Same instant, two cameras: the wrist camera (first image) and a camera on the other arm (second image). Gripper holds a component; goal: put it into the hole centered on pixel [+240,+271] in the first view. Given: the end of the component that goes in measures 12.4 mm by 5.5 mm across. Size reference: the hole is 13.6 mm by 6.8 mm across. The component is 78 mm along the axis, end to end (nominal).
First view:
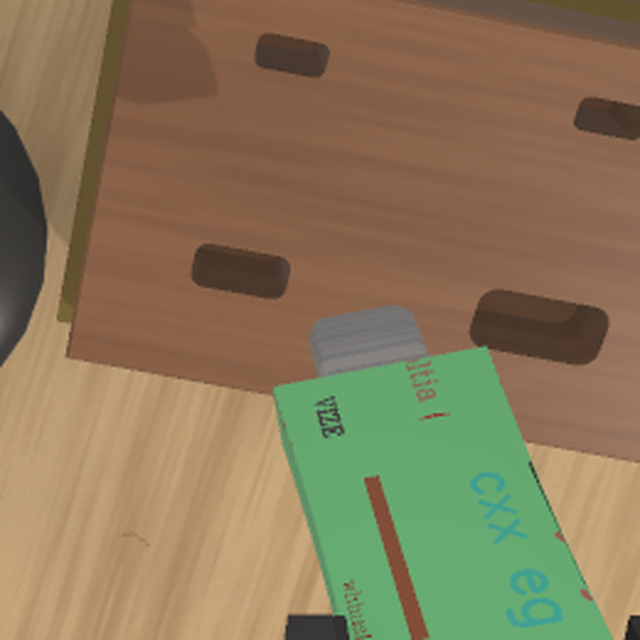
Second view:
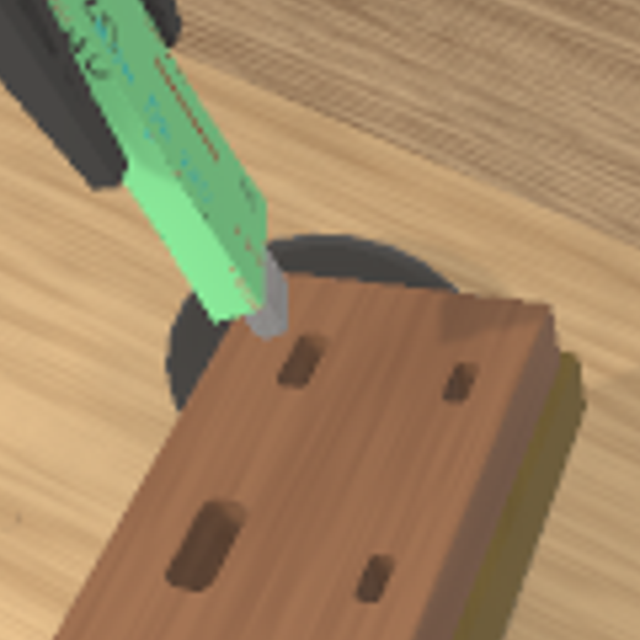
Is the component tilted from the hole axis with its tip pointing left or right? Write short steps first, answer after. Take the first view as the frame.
Tip at [359, 327]
30 mm back along its center line: [418, 498]
If it were straight, that would be at [392, 466]
The difference has a component of 23.2 px right
At about 10.23 px/mm, that's 23.2 / 10.23 = 2.3 mm
Its rear end leans asin(2.3 / 30) = 4° that way, so its tip points left
=> left
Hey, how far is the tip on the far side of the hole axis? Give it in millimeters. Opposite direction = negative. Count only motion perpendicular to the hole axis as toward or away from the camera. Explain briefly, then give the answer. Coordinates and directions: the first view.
The first view: tip at [359, 327], hole at [240, 271]
The second view: tip at [274, 312], hole at [303, 360]
Let g be the gap along the axis, d the offset away from the first view's camera, and s the offset to the right in the first view
s ≈ 14.1 mm
In the first view it looks 7.4 mm out along the axis: 0.41 g + 0.91 d - 0.09 s = 7.4
In the second view it looks 9.0 mm out along the axis: 0.72 g + 0.2 d - 0.66 s = 9.0
Solving: g = 26.0 mm, d = -2.2 mm
=> -2.2
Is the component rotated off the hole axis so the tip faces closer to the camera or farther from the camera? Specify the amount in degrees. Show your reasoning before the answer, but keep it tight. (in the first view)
If it were straight, the component would be seen about 28° from end-on
It's seen about 37° from end-on
Its rear end leans 37 - 28 = 9° farther from the camera, so its tip points closer to the camera
=> closer, 9 deg
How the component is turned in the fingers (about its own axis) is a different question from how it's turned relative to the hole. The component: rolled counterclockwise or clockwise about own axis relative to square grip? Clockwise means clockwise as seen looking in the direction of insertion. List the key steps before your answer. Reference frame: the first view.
Across its tip, its midline runs from [315, 335] to [402, 319]
Square in the fingers, that would run from [315, 329] to [402, 325]
So it's rolled about 10° counterclockwise
=> counterclockwise
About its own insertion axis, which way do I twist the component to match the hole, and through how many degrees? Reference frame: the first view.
Clockwise, through 22 degrees.
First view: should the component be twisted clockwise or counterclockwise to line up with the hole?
clockwise
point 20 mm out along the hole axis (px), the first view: [244, 337]
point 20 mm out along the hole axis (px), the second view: [275, 283]
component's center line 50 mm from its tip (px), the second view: [130, 90]
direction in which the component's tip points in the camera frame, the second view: [0.37, 0.53, 0.77]
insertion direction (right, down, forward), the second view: [0.23, 0.61, 0.76]
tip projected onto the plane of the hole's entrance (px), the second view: [312, 415]
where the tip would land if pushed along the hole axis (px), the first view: [339, 241]
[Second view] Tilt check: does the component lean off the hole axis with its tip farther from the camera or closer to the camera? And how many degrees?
farther, 2 deg
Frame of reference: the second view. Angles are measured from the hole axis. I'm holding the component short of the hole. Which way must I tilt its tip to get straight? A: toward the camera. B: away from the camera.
A
